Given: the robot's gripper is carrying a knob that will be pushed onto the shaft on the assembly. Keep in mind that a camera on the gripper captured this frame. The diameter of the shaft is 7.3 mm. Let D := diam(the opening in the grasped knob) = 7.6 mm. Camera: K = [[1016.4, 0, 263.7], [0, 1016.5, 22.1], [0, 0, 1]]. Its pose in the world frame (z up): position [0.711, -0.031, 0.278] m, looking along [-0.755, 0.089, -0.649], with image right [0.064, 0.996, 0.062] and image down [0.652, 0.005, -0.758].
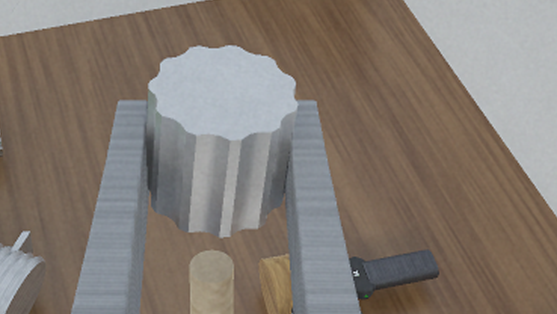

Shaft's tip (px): (211, 266)
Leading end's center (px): (214, 185)
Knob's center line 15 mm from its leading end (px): (221, 112)
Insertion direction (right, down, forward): [-0.03, 0.84, 0.54]
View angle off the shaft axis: 44°
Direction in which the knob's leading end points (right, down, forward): [-0.10, 0.81, 0.57]
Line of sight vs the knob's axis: 46°
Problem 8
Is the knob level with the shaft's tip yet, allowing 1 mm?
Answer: No
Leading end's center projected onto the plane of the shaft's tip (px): (214, 260)
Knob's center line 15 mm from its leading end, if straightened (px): (214, 109)
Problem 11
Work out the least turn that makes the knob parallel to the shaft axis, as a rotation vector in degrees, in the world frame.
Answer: [4, -2, 0]
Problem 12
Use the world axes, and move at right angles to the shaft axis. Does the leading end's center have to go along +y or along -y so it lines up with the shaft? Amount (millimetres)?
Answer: 0 mm
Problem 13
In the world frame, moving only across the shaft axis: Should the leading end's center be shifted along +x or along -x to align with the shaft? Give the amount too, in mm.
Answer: +x, 1 mm
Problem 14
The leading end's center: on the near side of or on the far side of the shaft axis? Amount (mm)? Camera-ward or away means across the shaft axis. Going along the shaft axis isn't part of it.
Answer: Far side, 1 mm
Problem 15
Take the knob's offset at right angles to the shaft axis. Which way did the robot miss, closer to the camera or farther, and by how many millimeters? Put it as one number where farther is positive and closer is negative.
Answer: +1 mm
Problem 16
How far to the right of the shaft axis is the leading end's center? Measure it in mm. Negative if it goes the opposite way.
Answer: 0
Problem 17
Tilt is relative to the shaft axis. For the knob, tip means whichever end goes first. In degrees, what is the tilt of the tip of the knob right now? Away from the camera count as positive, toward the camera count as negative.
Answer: +2°
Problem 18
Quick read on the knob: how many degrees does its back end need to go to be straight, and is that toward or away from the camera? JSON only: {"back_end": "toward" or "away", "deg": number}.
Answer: {"back_end": "away", "deg": 2}
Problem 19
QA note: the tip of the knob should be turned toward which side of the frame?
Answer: Right
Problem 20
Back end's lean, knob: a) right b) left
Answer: a
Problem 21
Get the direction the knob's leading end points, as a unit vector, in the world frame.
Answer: [0.09, -0.05, -0.99]
